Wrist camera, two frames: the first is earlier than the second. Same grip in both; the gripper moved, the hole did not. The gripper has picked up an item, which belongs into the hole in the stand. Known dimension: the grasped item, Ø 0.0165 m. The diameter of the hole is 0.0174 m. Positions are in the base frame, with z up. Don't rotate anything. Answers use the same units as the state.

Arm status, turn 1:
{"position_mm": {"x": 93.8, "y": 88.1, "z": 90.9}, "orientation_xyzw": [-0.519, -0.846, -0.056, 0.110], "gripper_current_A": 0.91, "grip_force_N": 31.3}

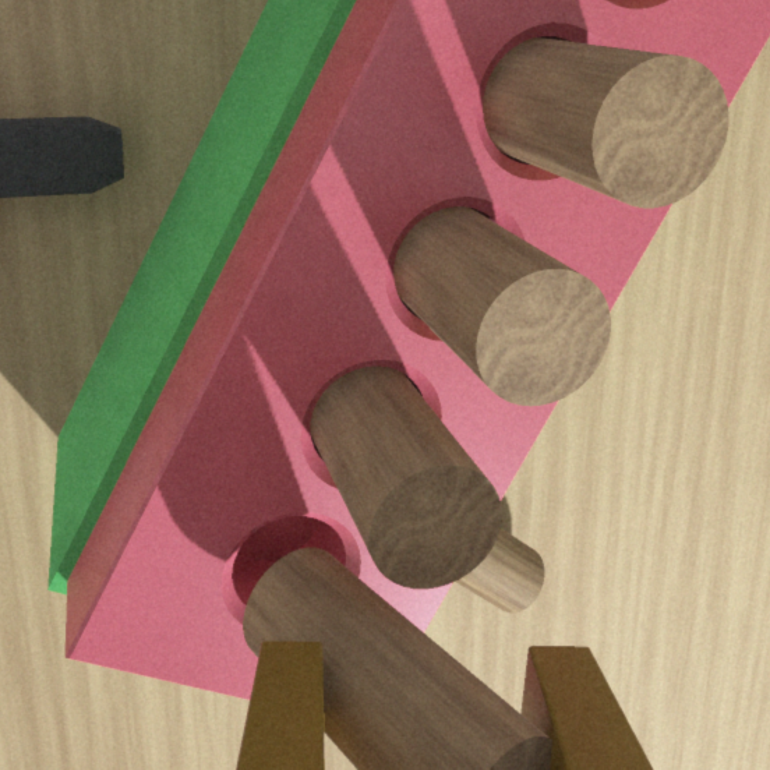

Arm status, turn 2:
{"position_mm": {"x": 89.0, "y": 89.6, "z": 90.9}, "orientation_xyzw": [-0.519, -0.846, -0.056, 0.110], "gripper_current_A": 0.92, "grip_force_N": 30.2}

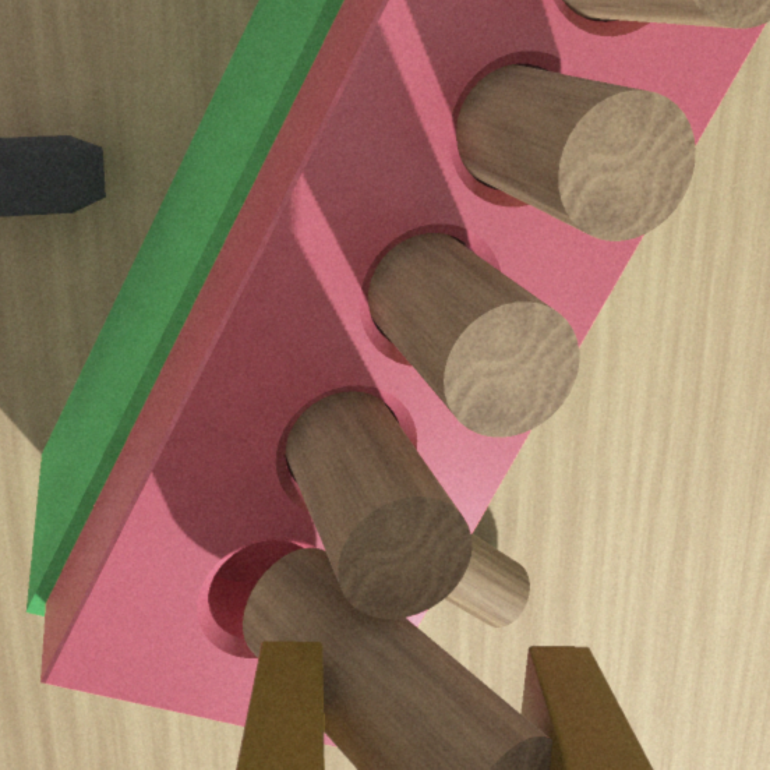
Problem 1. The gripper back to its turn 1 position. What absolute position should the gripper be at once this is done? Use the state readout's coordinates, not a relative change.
{"x": 93.8, "y": 88.1, "z": 90.9}
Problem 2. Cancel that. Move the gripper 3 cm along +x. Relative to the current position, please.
{"x": 30.0, "y": 0.0, "z": 0.0}
